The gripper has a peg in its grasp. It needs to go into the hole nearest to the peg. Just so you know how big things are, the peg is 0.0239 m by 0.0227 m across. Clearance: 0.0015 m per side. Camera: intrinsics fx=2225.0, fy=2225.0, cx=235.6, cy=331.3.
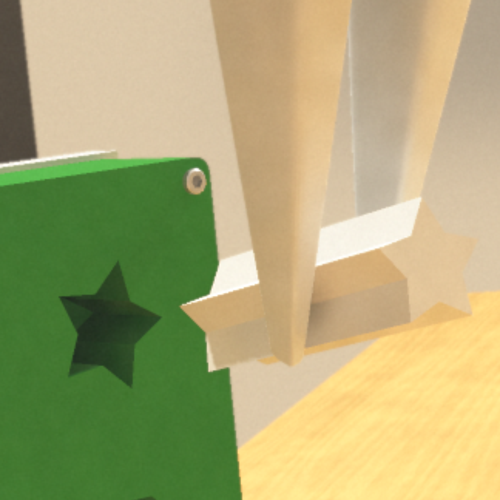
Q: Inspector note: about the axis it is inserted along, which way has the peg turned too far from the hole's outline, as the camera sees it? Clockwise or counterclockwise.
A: counterclockwise

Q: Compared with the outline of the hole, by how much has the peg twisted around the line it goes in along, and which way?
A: Anticlockwise, 14°.

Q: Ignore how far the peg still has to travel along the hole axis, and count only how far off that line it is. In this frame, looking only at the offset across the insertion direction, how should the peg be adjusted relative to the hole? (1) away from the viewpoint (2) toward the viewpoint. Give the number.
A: 1

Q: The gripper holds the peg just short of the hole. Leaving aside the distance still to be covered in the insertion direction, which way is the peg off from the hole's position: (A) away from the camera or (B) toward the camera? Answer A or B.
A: B

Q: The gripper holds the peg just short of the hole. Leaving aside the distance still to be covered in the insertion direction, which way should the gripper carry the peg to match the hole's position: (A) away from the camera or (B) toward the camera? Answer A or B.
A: A

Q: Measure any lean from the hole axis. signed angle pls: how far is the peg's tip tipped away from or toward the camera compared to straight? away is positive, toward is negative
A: +7°

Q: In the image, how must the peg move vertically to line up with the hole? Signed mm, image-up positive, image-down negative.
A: -3.6 mm

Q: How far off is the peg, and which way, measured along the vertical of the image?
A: 3.6 mm toward the top

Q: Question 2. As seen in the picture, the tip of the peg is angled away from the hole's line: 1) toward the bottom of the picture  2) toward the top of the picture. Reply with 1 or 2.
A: 1
